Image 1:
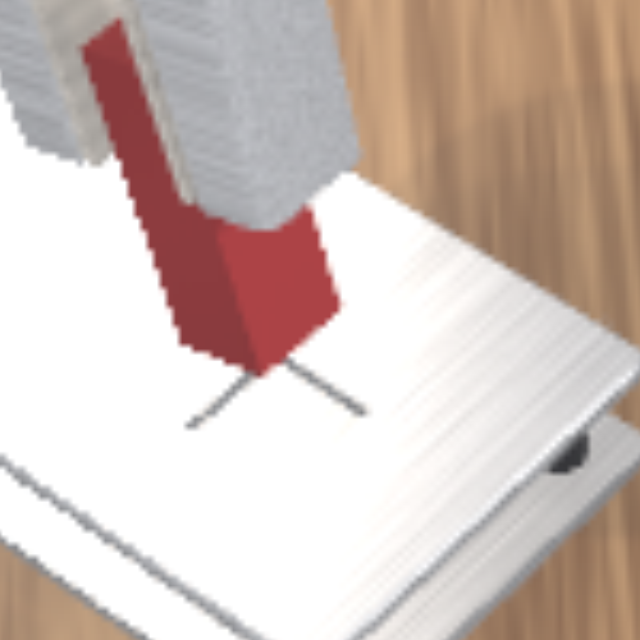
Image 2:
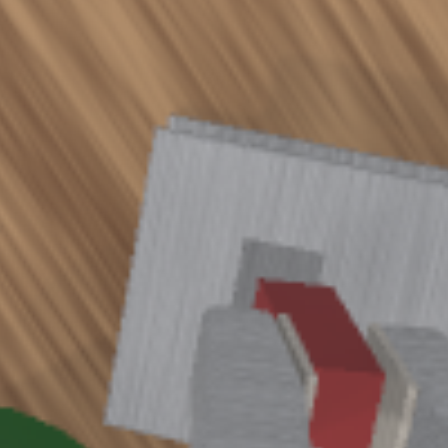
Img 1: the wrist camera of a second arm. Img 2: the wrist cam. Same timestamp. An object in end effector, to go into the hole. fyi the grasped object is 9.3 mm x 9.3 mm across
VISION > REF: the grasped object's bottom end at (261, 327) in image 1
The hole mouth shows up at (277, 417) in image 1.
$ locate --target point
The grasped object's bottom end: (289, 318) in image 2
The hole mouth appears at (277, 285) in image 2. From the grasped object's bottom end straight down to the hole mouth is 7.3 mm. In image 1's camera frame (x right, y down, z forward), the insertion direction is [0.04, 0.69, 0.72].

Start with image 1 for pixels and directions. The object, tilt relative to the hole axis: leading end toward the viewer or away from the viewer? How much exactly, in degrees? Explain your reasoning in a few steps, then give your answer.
If it were straight, the object would be seen about 41° from end-on
It's seen about 54° from end-on
Its back end leans 54 - 41 = 13° away from the viewer, so its leading end points toward the viewer
Answer: toward, 13°

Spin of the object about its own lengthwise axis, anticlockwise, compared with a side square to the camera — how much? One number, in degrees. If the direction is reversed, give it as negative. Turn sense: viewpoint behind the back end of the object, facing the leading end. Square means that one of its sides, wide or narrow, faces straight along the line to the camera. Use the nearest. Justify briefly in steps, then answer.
Across its leading end, its midline runs from (220, 362) to (300, 293)
Square to the camera, that would run from (204, 346) to (318, 309)
So it's rolled about 36° anticlockwise
Answer: 36

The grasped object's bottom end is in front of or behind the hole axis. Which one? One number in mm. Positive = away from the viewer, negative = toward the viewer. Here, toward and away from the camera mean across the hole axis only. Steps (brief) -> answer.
Image 1: leading end at (261, 327), hole at (277, 417)
Image 2: leading end at (289, 318), hole at (277, 285)
Let g be the gap along the axis, d the offset away from image 1's camera, and s the offset to the right in image 1
s ≈ -0.4 mm
In image 1 it looks 7.1 mm out along the axis: 0.64 g + 0.77 d = 7.1
In image 2 it looks 2.9 mm across the axis (right is positive): 0.85 d - 0.53 s = 2.9
Solving: g = 7.3 mm, d = 3.2 mm
Answer: 3.2

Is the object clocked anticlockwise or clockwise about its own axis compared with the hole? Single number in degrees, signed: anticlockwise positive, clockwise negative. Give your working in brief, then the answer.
Across its leading end, its midline runs from (220, 362) to (300, 293)
Matched to the hole, that would run from (220, 361) to (301, 294)
So it's rolled about 1° anticlockwise
Answer: 1

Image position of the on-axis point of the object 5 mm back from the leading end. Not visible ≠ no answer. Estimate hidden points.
(245, 277)

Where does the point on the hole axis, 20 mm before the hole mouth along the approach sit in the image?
(256, 247)

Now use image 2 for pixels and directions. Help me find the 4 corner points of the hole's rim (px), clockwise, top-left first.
(244, 237), (325, 254), (309, 332), (229, 315)

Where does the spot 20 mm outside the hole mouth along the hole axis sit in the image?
(260, 328)

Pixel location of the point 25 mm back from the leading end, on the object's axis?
(328, 398)

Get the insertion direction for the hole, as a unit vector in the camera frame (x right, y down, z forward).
[0.26, -0.15, 0.95]

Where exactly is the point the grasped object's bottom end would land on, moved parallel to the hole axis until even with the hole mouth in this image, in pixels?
(294, 302)

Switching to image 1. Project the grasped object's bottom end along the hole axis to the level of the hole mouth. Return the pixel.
(268, 388)
